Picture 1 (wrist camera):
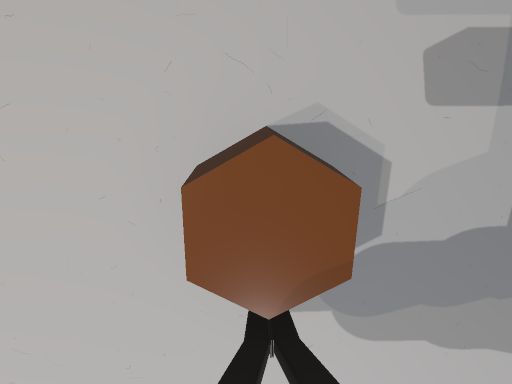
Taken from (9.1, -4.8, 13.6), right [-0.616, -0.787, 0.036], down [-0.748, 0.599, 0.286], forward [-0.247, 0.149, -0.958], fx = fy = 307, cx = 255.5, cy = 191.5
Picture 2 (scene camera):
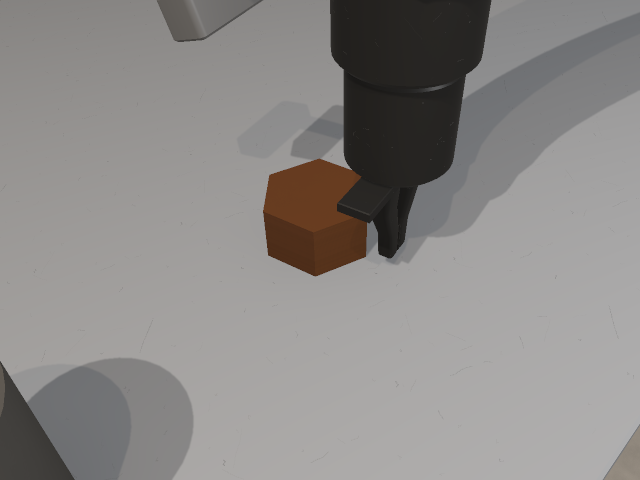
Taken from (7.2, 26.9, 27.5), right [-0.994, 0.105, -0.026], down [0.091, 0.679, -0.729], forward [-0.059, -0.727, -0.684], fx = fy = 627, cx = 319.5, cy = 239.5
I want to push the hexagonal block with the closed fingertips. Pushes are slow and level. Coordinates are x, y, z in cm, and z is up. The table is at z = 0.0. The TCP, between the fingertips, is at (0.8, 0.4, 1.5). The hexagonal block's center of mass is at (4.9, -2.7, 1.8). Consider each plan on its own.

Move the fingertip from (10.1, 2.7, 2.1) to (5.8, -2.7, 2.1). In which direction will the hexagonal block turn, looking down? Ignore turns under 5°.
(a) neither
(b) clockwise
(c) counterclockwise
b

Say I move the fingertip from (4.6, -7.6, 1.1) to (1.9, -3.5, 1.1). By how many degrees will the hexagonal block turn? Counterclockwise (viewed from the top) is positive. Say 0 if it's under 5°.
-47

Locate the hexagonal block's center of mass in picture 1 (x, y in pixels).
(267, 217)

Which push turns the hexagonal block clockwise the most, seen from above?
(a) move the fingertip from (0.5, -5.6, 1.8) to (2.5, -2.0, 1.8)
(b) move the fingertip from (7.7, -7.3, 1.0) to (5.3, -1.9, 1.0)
(a)

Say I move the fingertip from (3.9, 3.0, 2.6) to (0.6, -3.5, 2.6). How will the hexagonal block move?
It slides, and turns counterclockwise by about 30° (seen from above).

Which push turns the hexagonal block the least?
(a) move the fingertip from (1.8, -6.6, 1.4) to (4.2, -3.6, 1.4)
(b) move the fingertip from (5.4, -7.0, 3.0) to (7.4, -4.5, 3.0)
(a)

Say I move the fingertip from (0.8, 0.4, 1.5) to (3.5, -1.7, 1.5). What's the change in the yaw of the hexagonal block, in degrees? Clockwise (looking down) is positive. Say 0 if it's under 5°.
0

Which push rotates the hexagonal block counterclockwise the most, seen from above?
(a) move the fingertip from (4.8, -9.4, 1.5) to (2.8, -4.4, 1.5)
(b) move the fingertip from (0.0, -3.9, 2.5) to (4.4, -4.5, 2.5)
(b)

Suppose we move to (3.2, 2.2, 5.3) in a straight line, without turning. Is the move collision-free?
Yes

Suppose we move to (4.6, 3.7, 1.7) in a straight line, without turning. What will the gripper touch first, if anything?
Nothing

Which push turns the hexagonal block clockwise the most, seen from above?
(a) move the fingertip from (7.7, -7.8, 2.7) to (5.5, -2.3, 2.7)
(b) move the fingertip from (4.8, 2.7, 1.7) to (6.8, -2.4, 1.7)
(b)
